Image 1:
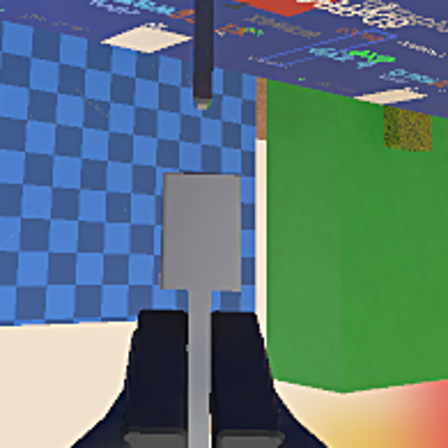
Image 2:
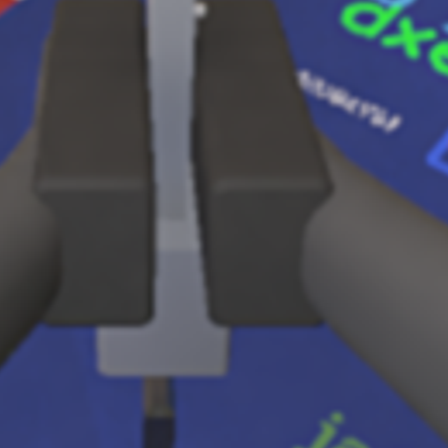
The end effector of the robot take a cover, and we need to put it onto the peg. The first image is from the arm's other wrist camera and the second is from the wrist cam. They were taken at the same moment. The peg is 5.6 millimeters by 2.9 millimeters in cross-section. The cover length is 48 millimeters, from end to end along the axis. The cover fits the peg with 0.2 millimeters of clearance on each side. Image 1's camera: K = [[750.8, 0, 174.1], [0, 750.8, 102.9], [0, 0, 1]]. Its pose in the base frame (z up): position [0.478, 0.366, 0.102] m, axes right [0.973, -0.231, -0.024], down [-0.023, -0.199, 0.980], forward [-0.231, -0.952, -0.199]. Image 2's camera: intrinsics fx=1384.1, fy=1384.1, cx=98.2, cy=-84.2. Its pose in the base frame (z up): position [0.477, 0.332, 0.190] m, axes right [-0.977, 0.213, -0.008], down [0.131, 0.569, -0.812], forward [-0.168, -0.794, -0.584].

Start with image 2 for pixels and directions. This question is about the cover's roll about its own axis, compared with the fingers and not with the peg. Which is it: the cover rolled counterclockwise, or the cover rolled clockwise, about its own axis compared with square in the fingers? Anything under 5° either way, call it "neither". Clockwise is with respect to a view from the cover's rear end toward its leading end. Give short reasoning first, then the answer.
Across its leading end, its midline runs from [98, 310] to [224, 310]
Square in the fingers, that would run from [98, 310] to [224, 310]
So it's rolled about 0°
=> neither
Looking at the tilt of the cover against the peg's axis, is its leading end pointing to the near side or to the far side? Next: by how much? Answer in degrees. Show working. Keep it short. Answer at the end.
Leading end at [161, 310]
30 mm back along its center line: [168, 54]
If it were straight, that would be at [168, 54]
The difference has a component of 0.0 px to the near side
At about 8.79 px/mm, that's 0.0 / 8.79 = 0.0 mm
Its rear end leans asin(0.0 / 30) = 0° that way
=> 0°
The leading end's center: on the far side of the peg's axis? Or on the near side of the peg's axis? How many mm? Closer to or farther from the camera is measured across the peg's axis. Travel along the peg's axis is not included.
0.0 mm
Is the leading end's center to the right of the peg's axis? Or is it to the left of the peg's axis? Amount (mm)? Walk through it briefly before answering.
Leading end at [161, 310], peg at [159, 385]
Gap along the axis ≈ 10.8 mm
Pushed straight on, it lands at [159, 385]
Its miss has a component of 0.0 px right
Scale that way ≈ 10.79 px/mm
Offset = 0.0 / 10.79 = 0.0 mm
=> 0.0 mm
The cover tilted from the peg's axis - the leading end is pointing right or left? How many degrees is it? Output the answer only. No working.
0°
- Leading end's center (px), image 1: [201, 177]
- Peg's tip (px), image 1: [202, 106]
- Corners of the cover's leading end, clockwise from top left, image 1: [162, 171], [242, 173], [235, 182], [164, 181]
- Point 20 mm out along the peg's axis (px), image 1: [200, 240]
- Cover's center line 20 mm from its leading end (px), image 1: [198, 316]
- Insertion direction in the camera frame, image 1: [0.02, -0.98, 0.20]
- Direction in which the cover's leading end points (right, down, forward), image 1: [0.02, -0.98, 0.20]
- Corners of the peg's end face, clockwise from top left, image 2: [151, 366], [166, 366], [167, 404], [151, 404]
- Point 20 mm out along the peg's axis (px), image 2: [163, 239]
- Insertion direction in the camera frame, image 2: [0.01, 0.81, 0.58]
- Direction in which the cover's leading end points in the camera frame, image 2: [0.01, 0.81, 0.58]
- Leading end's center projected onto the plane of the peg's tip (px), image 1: [202, 106]
